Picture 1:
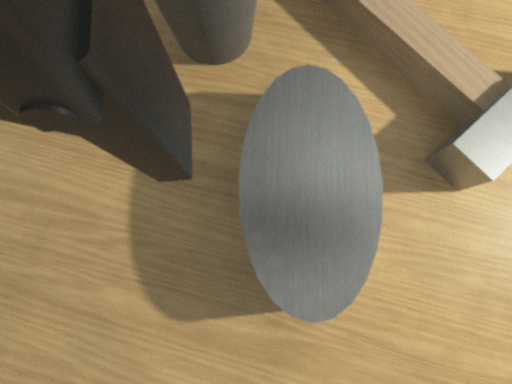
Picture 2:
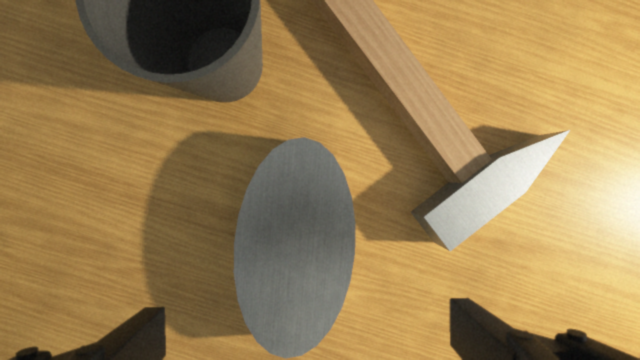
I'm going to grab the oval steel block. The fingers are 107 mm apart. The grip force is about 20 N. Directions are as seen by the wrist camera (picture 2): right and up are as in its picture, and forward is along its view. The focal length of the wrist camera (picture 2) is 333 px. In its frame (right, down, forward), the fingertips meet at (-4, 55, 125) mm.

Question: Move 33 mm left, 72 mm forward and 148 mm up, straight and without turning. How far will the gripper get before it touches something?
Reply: About 106 mm

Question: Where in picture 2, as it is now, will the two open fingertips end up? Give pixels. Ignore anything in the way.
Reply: (166, 23) and (348, 24)

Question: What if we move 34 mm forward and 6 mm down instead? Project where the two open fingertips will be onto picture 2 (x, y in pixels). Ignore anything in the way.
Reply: (198, 310) and (422, 303)

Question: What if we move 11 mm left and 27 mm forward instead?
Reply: (169, 304) and (403, 297)

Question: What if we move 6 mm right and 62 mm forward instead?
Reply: (228, 280) and (417, 275)

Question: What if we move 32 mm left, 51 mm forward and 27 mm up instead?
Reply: (149, 236) and (352, 231)

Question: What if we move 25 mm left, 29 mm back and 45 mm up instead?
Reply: (30, 219) and (402, 212)

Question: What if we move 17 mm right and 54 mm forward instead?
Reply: (244, 285) and (442, 280)

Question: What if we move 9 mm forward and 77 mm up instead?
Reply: (177, 128) and (442, 126)

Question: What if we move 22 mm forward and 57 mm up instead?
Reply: (188, 177) and (430, 173)
